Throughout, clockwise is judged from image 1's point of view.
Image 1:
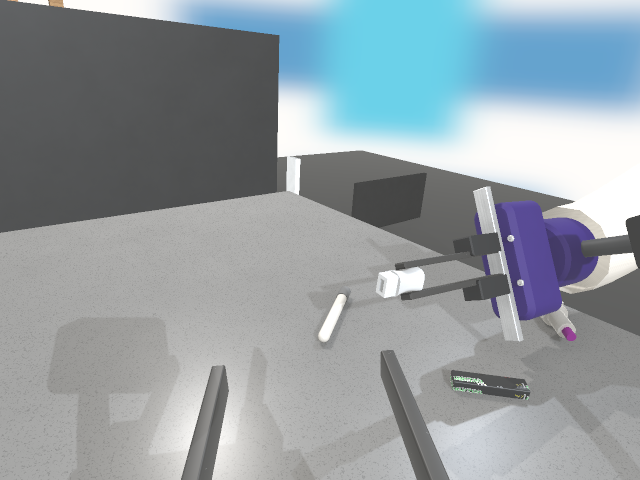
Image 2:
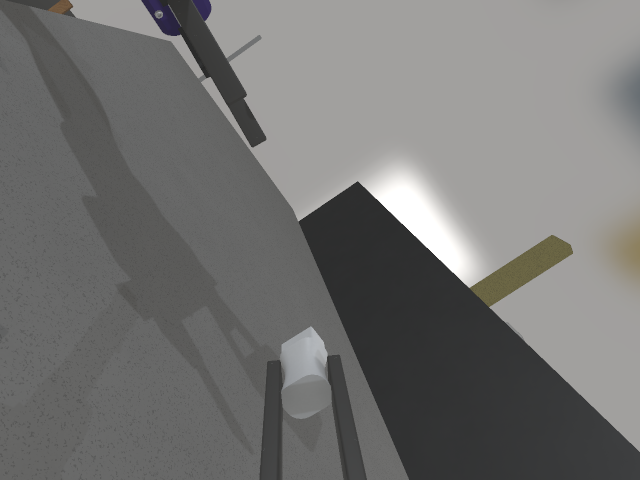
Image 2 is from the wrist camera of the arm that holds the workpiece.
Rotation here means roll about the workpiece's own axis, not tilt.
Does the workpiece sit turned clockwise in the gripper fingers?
yes

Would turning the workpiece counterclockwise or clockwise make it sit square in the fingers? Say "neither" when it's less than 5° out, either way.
counterclockwise
